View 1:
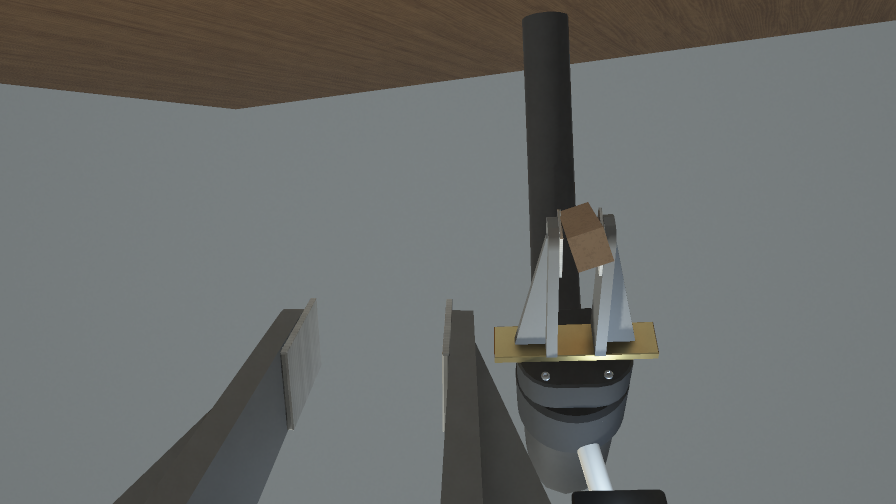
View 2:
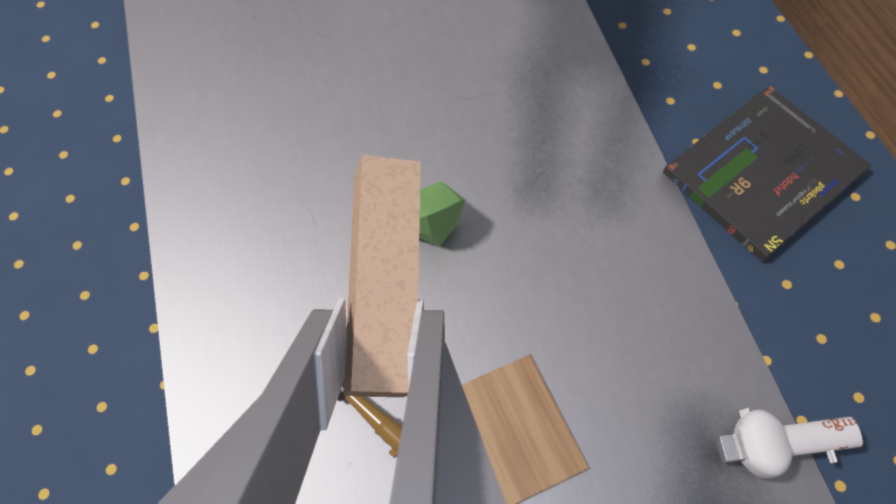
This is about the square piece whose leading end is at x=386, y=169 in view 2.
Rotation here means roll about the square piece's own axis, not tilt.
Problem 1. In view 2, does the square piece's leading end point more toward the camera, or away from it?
Away

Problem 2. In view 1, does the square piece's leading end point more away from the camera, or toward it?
Toward

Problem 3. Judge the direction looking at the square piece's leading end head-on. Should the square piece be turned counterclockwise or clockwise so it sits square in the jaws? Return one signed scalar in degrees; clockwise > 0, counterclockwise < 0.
+16.7

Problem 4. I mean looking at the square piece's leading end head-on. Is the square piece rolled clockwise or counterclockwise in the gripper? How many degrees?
Counterclockwise, 16.7°

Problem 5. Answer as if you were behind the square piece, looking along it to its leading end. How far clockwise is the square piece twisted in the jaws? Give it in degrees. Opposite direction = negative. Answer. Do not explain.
+16.7
